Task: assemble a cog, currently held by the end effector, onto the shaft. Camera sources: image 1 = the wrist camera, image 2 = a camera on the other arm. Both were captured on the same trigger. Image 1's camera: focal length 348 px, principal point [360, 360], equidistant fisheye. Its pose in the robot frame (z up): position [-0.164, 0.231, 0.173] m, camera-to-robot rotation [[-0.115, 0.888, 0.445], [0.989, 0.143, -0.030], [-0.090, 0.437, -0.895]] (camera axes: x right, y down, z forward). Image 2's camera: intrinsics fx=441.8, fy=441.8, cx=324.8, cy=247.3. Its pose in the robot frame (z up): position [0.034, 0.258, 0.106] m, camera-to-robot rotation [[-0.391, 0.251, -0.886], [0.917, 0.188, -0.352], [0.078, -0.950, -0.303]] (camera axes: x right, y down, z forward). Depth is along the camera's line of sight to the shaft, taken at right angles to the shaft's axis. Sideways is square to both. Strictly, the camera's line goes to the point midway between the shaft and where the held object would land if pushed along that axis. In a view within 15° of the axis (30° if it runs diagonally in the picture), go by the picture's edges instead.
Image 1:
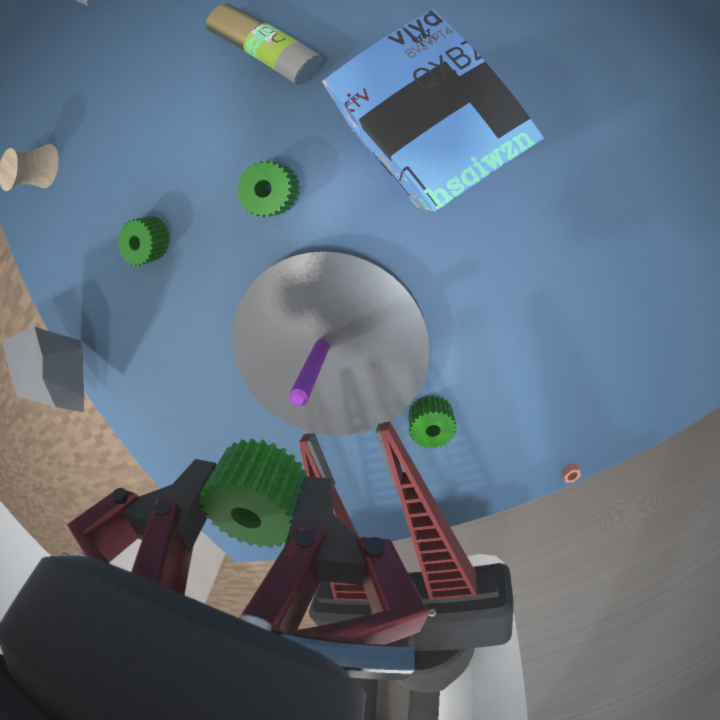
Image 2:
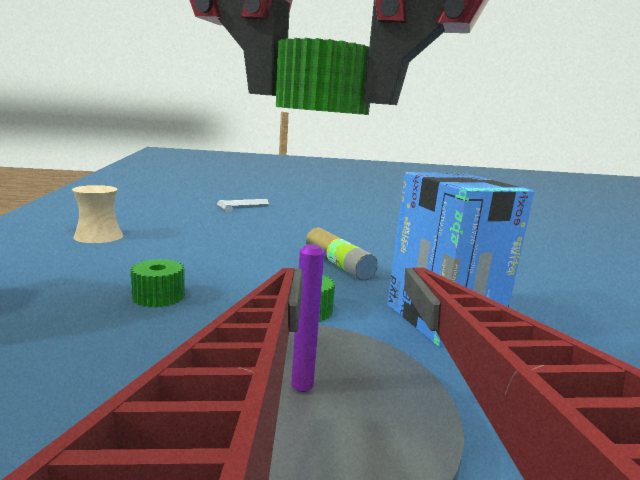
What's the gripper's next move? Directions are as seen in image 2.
It's lined up and straight, so push it straight on.
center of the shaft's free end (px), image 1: [297, 399]
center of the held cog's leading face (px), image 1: [264, 474]
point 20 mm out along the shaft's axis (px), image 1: [283, 431]
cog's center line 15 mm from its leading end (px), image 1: [248, 512]
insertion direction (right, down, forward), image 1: [0.09, -0.44, 0.90]
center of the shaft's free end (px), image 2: [312, 246]
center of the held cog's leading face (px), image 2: [322, 111]
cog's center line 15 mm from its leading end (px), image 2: [326, 54]
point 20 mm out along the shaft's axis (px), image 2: [317, 183]
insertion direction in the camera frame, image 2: [-0.08, 0.95, 0.30]
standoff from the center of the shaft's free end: 41 mm
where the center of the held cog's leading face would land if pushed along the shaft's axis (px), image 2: [312, 246]
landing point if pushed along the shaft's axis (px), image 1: [297, 400]
